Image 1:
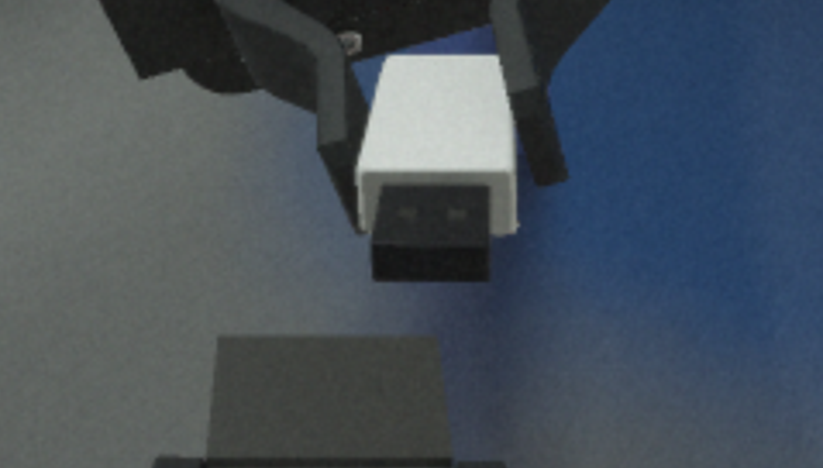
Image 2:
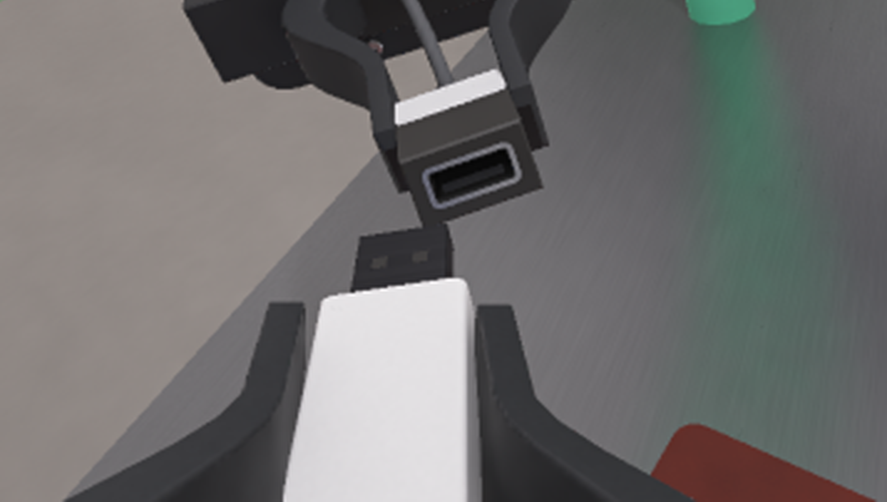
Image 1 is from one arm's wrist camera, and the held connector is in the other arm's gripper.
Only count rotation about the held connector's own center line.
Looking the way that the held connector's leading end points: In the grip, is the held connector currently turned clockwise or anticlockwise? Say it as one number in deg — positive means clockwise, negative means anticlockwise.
-14
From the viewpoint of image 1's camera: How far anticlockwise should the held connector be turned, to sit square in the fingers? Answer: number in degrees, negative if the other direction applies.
14
